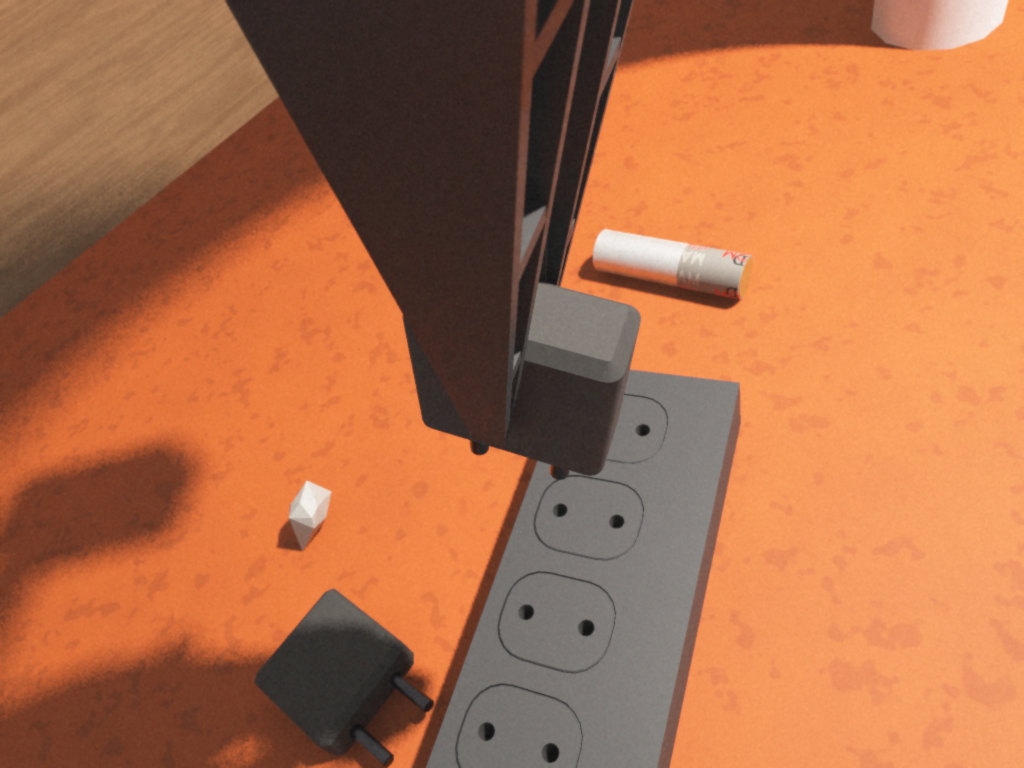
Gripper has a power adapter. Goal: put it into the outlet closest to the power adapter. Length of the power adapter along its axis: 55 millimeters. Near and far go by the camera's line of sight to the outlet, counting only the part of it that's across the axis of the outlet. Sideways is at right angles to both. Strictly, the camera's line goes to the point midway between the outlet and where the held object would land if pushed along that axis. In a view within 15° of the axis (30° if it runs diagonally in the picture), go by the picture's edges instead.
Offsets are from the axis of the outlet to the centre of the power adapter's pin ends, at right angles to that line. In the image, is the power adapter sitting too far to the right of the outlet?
Yes

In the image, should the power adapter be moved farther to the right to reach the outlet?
No

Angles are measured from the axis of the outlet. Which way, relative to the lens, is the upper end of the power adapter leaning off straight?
Toward the lens

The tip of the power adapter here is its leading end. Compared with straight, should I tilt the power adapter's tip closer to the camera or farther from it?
Closer to the camera.

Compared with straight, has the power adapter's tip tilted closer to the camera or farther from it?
Farther from the camera.

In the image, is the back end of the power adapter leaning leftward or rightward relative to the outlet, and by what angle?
Rightward, 11°

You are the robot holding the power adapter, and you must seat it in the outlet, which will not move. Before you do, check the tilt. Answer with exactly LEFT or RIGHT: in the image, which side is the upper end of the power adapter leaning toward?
RIGHT

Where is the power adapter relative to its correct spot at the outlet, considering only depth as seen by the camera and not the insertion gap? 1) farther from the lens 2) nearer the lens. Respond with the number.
1
